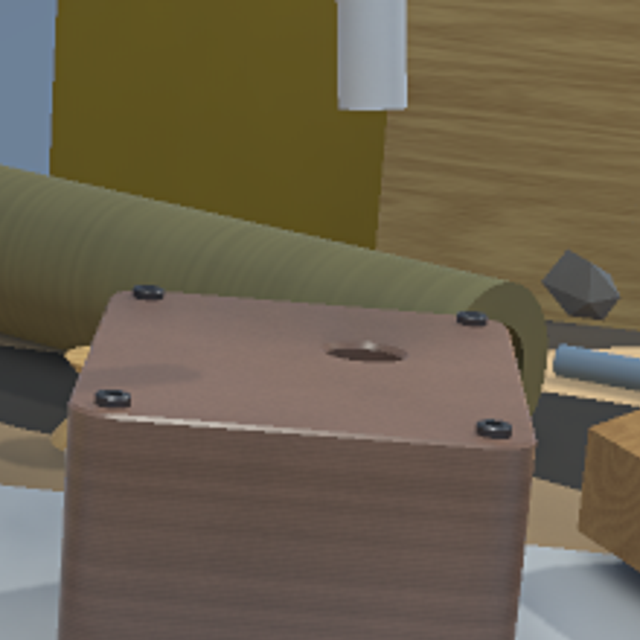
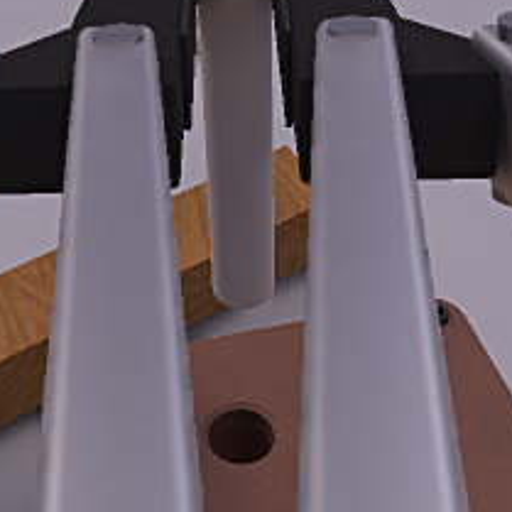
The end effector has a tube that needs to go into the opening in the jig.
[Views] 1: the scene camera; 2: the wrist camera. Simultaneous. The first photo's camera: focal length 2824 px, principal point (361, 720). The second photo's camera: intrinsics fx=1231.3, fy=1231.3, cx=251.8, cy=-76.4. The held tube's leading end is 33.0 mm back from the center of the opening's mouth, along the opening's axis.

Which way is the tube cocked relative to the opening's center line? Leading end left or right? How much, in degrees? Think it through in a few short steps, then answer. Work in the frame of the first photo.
Leading end at (372, 108)
10 mm back along its center line: (371, 31)
If it were straight, that would be at (378, 32)
The difference has a component of 7.3 px left
At about 7.51 px/mm, that's 7.3 / 7.51 = 1.0 mm
Its top leans asin(1.0 / 10) = 6° that way, so its leading end points right
Answer: right, 6 deg
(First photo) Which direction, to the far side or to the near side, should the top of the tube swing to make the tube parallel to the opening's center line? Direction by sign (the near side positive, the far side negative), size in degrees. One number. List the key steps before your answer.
If it were straight, the tube would be seen about 82° from end-on
It's seen about 87° from end-on
Its top leans 87 - 82 = 5° to the far side, so its leading end points to the near side
Answer: 5
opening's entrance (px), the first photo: (364, 351)
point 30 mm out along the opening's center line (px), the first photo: (382, 132)
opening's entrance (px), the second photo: (241, 432)
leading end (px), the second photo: (243, 284)
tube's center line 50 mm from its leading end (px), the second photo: (235, 14)
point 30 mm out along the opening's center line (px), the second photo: (247, 290)
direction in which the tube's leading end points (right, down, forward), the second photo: [0.02, 0.84, 0.55]
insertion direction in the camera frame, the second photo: [-0.03, 0.89, 0.45]
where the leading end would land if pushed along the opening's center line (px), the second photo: (237, 441)
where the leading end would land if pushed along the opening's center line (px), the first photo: (352, 348)
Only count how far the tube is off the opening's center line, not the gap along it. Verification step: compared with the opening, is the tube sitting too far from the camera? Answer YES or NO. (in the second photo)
NO
